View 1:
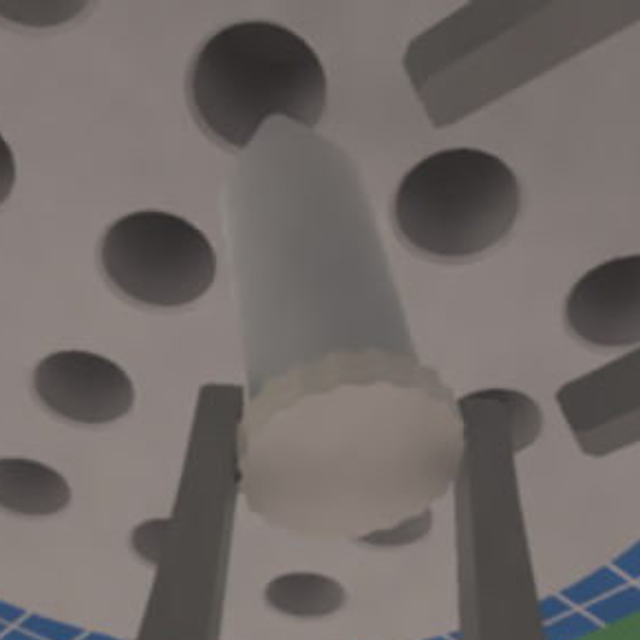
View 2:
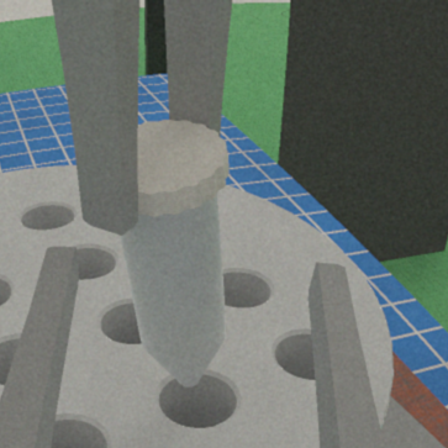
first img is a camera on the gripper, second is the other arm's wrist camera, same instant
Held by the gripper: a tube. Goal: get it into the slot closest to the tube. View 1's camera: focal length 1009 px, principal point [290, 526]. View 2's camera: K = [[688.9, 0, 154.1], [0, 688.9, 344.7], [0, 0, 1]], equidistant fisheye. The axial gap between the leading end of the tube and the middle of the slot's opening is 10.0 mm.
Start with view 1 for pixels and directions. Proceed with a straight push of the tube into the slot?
Not yet. Swing the tube's rear end 11.2° left, pivoting on its tip. Shift the tube 4.1 mm left and 0.5 mm to the near side. Then push it straight in.
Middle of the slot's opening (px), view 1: [258, 93]
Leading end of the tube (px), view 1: [276, 130]
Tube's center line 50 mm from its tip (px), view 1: [318, 315]
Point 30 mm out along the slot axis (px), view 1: [243, 188]
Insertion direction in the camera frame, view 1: [0.07, -0.78, 0.62]
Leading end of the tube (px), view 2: [189, 379]
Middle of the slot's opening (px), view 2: [197, 396]
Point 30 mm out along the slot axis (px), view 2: [201, 320]
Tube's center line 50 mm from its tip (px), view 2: [173, 254]
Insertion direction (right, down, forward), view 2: [0.01, 0.77, 0.64]
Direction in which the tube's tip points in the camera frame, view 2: [0.12, 0.65, 0.75]
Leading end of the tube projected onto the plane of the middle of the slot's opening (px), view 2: [188, 403]
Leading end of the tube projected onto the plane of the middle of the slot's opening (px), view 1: [280, 100]
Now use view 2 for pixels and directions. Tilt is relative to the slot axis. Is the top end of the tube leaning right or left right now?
Left
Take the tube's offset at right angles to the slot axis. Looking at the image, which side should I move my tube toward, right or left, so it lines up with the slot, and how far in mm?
Right, 2.9 mm
